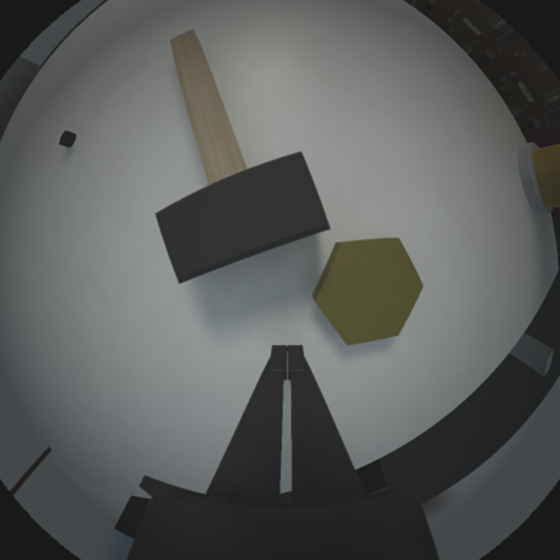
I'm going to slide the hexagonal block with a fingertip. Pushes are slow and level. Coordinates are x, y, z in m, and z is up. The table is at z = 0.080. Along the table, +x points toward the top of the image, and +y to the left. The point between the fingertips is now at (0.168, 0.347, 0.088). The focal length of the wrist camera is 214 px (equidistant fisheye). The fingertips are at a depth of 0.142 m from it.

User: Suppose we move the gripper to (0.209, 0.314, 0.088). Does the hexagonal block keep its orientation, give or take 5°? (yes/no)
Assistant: no

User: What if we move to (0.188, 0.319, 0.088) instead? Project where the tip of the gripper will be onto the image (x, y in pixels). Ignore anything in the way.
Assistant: (329, 323)

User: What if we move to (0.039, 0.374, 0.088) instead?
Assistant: (258, 450)
